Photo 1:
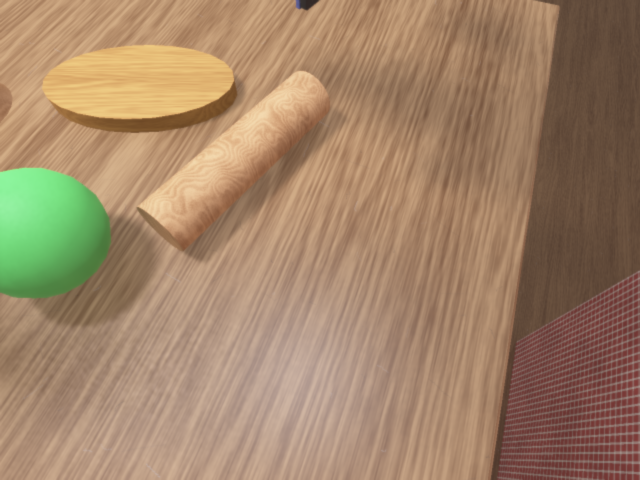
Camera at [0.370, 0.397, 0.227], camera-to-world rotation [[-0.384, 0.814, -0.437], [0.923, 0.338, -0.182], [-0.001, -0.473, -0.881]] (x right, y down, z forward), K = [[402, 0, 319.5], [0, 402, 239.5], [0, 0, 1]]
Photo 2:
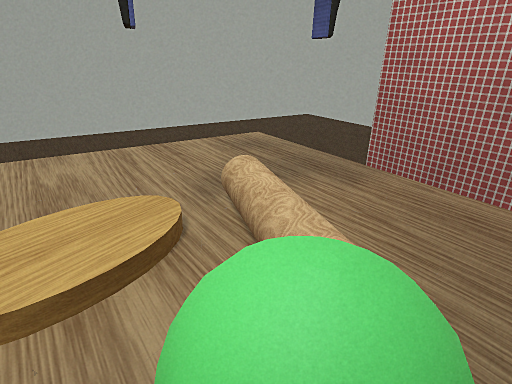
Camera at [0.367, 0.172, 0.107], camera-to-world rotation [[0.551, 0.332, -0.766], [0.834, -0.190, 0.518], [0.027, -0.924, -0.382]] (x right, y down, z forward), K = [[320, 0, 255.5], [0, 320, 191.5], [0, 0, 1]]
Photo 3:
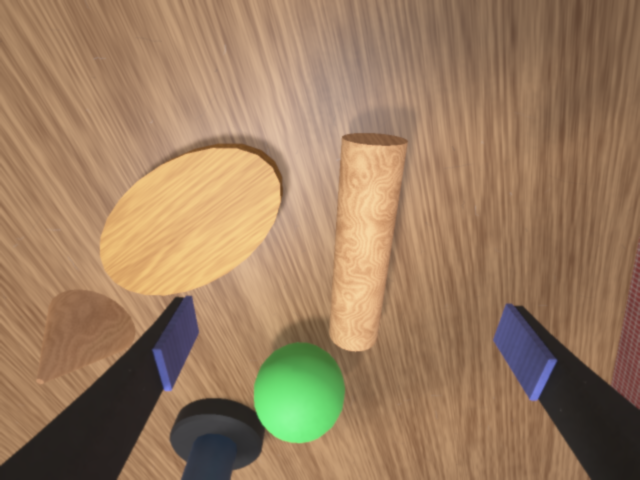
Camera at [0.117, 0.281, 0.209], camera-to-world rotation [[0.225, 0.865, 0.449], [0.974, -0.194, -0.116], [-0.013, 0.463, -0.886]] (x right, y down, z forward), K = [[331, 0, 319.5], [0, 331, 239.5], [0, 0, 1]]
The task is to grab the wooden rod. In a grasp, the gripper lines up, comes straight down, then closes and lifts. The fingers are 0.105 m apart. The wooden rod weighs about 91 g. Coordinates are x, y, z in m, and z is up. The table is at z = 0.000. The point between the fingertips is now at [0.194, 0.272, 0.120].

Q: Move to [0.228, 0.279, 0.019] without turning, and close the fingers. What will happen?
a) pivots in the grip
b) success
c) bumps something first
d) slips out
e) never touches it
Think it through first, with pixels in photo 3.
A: Open fingertips: [278, 250] and [437, 254]
Their height above the table: 0.019 m
Way in: clear.
The fingers overlap it by 0.018 m from their tips.
Width at the pads: 0.035 m
Once gripped, the pads press on it about 5° from head-on.
Weight: about 91 g
Center of mass: [362, 250], 0.001 m horizontally from the middle of where it's gripped
The pads can hold that.
Answer: b

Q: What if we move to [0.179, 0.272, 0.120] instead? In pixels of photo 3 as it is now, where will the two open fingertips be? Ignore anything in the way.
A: [178, 279] and [499, 287]

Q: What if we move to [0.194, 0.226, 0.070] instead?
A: [144, 263] and [355, 268]

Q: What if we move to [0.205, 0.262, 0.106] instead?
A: [196, 315] and [457, 322]

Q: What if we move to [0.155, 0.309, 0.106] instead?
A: [271, 170] and [602, 178]
